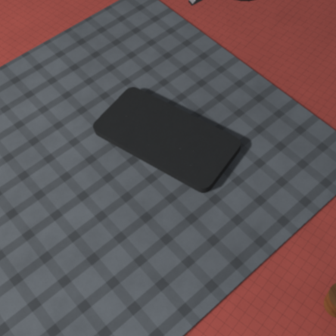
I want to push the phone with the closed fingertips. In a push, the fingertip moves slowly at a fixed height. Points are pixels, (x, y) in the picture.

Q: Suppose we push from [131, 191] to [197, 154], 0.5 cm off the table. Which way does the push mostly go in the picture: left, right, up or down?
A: right

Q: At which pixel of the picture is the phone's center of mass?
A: [166, 136]

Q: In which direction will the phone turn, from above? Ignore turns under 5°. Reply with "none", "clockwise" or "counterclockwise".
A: counterclockwise
